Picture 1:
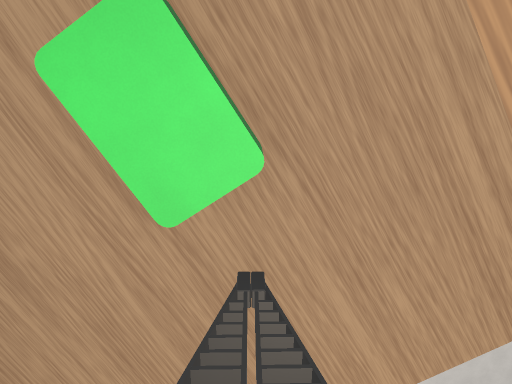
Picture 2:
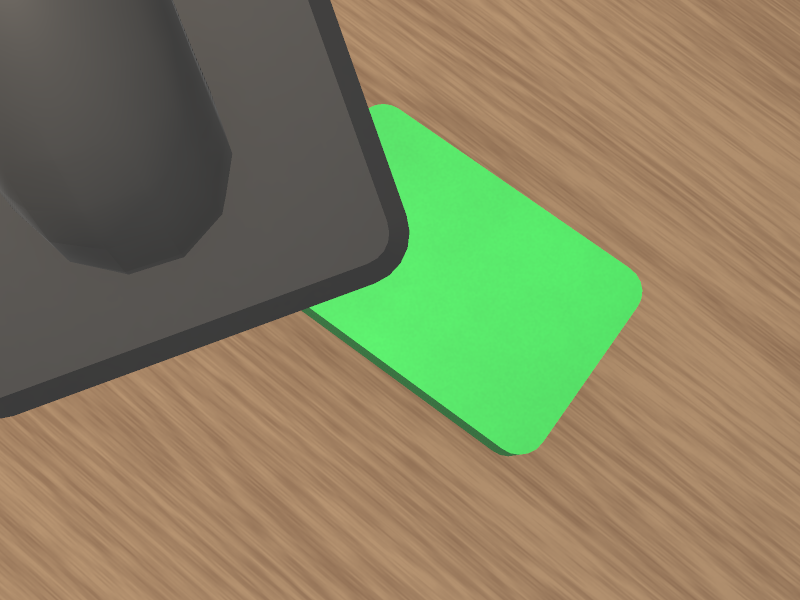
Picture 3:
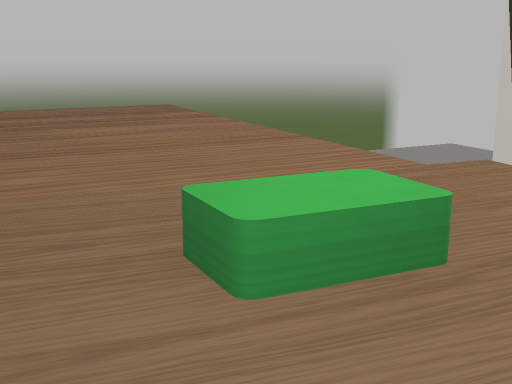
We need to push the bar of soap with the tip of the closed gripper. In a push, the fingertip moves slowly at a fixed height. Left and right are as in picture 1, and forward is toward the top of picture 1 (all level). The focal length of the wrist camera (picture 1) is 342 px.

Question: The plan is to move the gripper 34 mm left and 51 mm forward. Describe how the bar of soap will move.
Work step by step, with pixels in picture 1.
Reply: The push goes from [250, 279] to [176, 181].
In picture 1, it goes mostly up.
The center of mass is at [162, 113]. Projected to the push's height, it's at [166, 112].
The push's line passes left of the center of mass.
Pushing up, left of the center of mass, turns it clockwise.
Answer: It slides, and turns clockwise by about 10° (seen from above).
